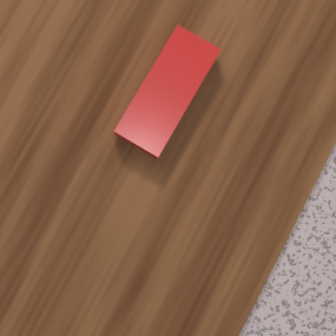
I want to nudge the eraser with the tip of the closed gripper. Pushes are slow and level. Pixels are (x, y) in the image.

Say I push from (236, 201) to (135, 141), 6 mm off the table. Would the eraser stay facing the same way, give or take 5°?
No.
